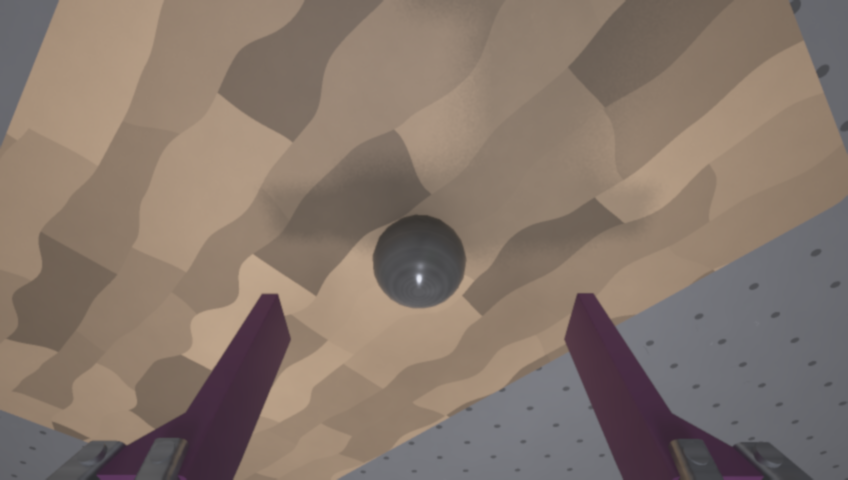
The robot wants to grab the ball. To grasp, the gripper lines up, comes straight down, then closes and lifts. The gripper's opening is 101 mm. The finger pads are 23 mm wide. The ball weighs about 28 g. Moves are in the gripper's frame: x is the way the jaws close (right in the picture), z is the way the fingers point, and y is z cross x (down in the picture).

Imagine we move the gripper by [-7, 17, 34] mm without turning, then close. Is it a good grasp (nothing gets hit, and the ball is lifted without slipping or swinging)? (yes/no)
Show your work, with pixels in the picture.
Open fingertips: [302, 291] and [523, 291]
Their height above the table: 37 mm
Way in: clear.
The fingers overlap it by 8 mm from their tips.
They meet a corner or a slope.
That's too steep for friction to hold.
Answer: no
